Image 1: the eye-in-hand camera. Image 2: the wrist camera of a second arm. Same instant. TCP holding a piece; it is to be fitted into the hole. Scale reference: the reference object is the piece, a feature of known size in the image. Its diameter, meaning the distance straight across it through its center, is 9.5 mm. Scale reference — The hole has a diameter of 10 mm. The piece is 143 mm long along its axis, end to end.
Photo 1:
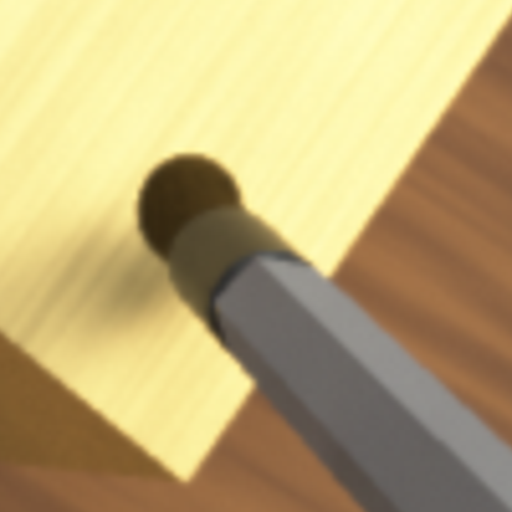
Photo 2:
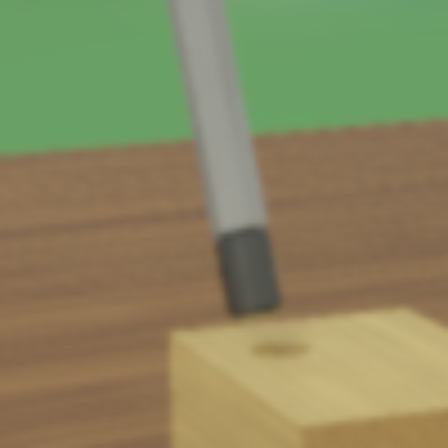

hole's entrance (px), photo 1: [190, 211]
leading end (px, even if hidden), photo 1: [222, 258]
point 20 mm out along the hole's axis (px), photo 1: [312, 197]
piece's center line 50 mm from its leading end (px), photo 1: [436, 482]
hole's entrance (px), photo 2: [279, 349]
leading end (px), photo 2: [257, 317]
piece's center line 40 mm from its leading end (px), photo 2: [210, 79]
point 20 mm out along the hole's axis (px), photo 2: [277, 229]
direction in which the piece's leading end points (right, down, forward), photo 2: [0.19, 0.98, 0.03]
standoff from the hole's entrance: 0.51 cm
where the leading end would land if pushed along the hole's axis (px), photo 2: [257, 347]
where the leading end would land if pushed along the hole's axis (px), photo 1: [193, 261]
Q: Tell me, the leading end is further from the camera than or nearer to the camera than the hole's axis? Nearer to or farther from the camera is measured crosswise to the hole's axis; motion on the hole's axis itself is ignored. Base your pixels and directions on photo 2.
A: further
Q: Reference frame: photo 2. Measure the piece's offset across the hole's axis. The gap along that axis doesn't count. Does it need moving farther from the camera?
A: No.
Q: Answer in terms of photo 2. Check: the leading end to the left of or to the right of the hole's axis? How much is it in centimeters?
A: left, 0.37 cm
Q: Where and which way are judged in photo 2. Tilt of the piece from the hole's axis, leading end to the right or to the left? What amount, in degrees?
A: right, 10°
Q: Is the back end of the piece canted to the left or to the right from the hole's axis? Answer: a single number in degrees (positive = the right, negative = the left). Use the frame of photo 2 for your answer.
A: -10
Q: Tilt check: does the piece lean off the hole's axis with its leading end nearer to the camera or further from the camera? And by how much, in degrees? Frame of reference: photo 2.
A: nearer, 20°
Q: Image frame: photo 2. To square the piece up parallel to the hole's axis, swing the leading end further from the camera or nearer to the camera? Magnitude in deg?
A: further, 20°
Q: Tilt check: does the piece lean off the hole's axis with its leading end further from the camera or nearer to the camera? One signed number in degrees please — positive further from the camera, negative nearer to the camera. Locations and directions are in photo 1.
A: 13
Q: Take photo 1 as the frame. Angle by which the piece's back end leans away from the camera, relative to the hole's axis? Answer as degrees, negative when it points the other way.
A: -13
